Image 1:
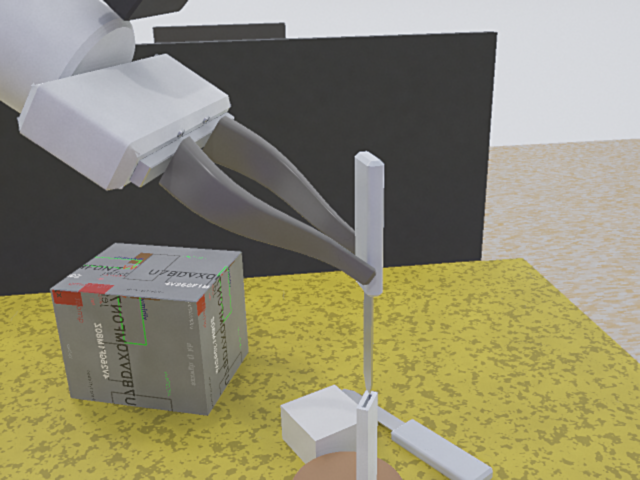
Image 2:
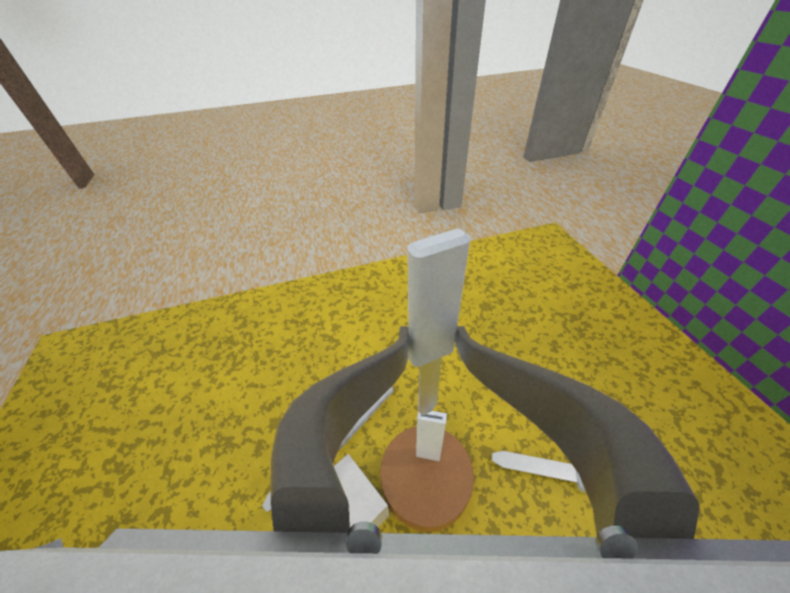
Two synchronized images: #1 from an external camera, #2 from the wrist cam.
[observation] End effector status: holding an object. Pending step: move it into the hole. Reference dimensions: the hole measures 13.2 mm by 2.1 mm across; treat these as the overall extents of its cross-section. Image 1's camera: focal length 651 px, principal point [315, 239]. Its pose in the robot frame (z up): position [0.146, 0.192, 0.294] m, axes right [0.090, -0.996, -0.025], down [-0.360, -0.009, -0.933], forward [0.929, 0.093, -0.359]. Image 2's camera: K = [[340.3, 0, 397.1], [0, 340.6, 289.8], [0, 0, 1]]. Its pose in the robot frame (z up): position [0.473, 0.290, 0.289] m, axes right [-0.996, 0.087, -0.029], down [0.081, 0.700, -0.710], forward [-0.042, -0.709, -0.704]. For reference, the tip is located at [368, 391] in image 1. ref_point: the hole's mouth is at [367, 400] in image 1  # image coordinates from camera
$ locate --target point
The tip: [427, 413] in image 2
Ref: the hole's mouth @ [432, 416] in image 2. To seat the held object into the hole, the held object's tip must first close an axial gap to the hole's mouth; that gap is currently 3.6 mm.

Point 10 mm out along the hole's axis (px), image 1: [367, 384]
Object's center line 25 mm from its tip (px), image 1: [368, 351]
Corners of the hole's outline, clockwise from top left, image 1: [368, 393], [372, 394], [365, 407], [361, 406]
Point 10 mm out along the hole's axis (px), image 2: [432, 408]
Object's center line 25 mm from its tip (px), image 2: [428, 393]
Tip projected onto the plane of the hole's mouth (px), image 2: [426, 415]
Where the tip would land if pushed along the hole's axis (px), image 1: [368, 396]
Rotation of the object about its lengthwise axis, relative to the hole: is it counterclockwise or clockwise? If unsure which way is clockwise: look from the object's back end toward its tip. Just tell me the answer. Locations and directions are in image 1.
Counterclockwise
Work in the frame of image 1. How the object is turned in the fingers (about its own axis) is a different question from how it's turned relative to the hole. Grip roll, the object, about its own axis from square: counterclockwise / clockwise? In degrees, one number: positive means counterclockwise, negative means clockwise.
26
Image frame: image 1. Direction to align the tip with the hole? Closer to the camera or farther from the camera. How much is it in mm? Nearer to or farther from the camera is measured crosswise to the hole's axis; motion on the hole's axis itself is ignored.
3.2 mm closer
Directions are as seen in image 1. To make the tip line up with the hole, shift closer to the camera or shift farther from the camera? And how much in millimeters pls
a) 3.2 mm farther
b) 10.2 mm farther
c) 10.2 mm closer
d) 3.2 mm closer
d
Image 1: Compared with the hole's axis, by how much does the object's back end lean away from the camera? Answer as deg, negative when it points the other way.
0
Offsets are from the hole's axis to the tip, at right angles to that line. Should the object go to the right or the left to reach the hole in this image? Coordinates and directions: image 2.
The right
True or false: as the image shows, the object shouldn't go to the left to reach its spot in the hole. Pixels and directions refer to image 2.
True
